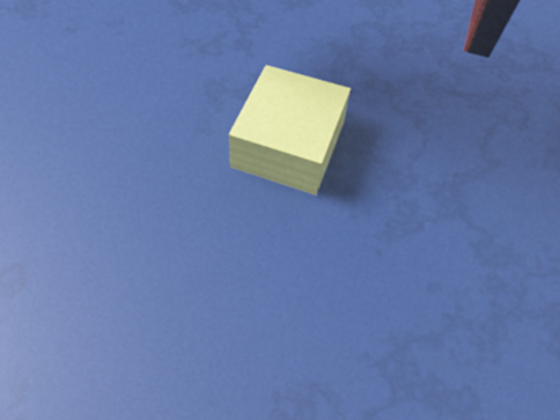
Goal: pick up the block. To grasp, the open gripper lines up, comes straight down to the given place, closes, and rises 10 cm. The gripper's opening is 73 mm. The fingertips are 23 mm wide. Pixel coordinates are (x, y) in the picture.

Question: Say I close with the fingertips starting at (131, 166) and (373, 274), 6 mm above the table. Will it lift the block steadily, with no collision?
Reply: No.
